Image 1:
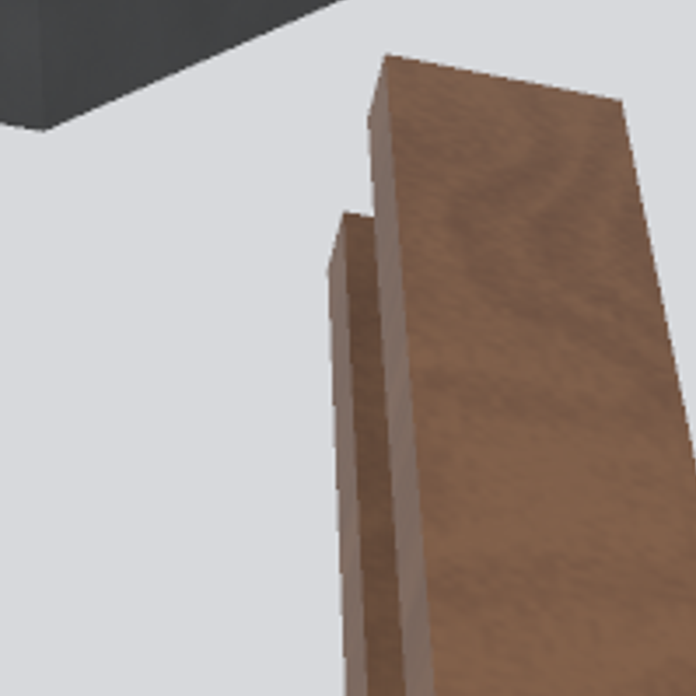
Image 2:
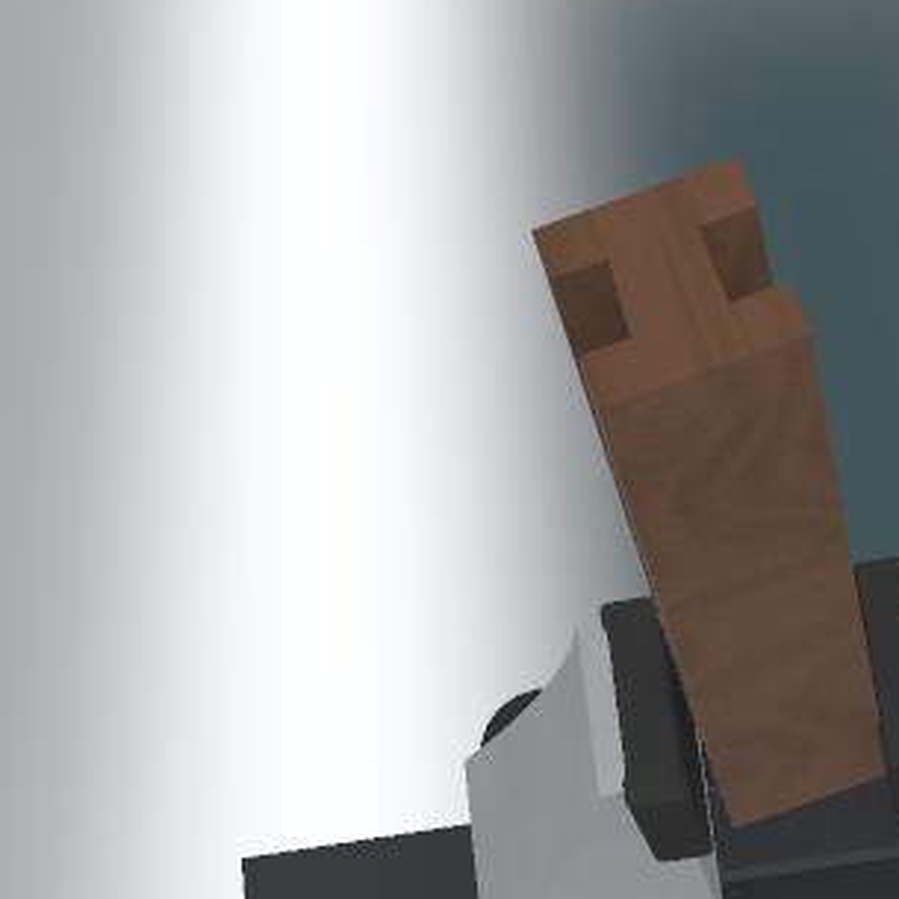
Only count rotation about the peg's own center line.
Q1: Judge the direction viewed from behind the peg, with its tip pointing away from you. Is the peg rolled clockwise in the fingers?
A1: Yes

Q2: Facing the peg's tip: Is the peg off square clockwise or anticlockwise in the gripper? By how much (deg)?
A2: Anticlockwise, 12°
